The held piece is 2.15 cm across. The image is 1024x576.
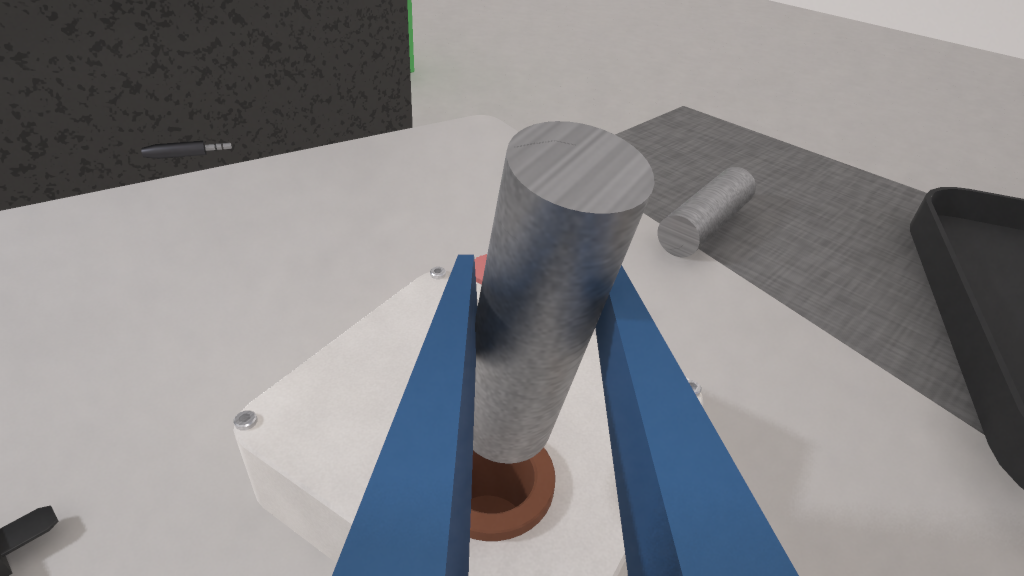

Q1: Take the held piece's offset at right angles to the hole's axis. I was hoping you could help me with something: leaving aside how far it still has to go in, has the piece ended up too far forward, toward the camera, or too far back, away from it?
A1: forward

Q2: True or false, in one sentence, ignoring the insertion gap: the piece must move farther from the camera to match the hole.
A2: True, it must move farther from the camera.

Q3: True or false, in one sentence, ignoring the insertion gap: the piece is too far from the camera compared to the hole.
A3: False, it is not too far from the camera.

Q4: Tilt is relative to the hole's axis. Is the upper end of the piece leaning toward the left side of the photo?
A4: No

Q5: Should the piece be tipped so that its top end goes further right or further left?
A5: left

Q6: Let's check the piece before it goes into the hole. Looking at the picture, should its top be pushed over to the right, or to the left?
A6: Left

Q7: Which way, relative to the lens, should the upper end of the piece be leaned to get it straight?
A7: Away from the lens

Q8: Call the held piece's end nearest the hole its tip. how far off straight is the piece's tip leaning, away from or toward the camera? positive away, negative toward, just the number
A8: +9°

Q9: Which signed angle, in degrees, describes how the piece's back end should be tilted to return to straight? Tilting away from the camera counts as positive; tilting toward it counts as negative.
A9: +9°

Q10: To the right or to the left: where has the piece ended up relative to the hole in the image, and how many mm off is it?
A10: To the right, 2.2 mm

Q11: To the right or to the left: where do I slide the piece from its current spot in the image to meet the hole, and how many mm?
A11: To the left, 2.2 mm
